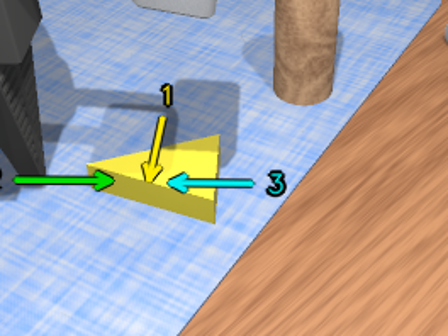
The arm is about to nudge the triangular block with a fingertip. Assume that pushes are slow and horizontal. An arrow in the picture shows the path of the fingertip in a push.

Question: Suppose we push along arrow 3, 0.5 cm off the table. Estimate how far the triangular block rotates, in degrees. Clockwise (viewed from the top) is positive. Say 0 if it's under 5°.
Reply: 0

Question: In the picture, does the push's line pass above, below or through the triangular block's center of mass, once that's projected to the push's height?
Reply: Through it

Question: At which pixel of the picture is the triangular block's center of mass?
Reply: (174, 177)

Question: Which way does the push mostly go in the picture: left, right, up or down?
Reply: left
